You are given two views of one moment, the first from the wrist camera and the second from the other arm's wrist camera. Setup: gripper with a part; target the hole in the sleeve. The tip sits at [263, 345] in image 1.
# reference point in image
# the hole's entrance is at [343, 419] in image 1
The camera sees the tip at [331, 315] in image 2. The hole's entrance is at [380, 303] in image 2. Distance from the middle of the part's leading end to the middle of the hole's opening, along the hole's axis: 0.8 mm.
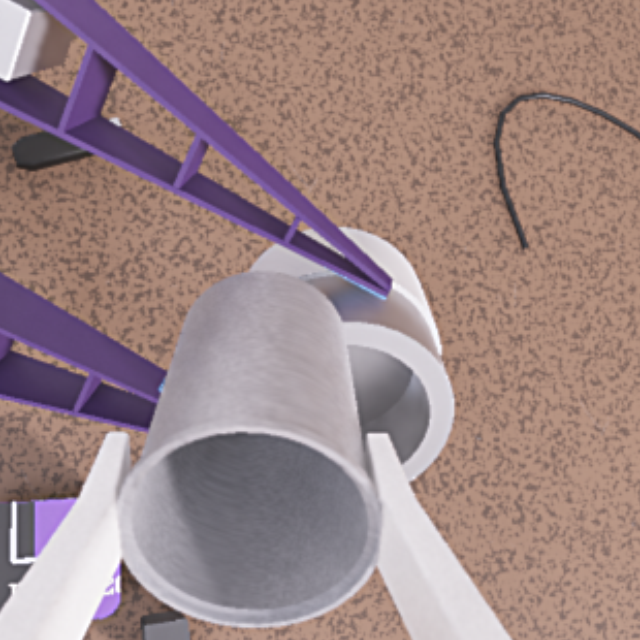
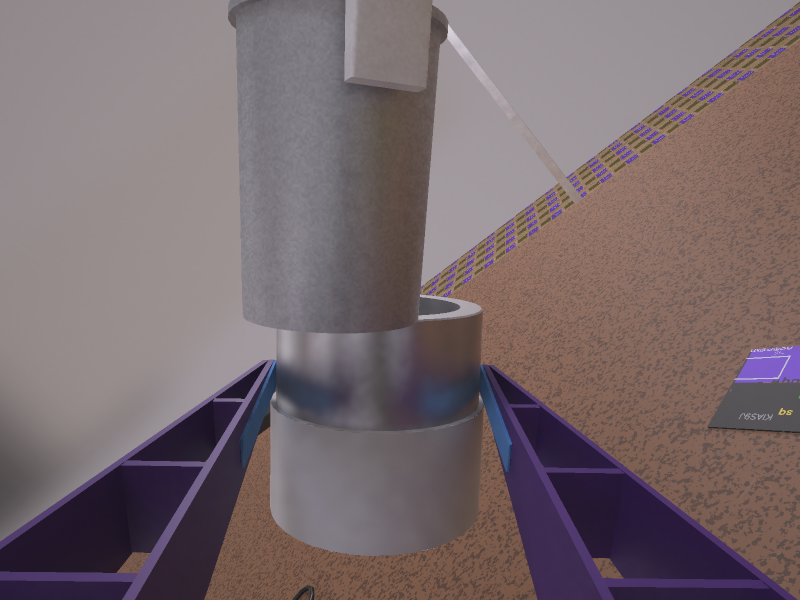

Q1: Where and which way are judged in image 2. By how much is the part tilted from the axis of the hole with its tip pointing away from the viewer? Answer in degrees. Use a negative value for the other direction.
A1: 2
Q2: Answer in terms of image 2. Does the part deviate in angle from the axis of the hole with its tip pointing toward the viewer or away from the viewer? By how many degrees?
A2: Away, 2°
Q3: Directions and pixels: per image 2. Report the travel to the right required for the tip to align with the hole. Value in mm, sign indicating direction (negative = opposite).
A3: 12
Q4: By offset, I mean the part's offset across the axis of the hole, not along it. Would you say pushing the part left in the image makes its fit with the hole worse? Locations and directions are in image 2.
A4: Yes
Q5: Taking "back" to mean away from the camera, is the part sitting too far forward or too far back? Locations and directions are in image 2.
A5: too far forward
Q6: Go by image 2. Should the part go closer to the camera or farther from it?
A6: Farther
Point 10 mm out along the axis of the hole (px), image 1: [347, 443]
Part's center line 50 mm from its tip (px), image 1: [252, 481]
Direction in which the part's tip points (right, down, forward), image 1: [0.03, -0.49, 0.87]
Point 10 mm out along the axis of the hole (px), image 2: [381, 267]
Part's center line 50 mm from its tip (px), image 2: [338, 89]
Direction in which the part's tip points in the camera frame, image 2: [-0.05, 0.99, 0.15]
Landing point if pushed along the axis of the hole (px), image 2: [331, 318]
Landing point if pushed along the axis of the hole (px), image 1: [263, 343]
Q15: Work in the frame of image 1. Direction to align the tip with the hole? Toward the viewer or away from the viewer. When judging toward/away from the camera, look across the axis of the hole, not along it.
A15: Away
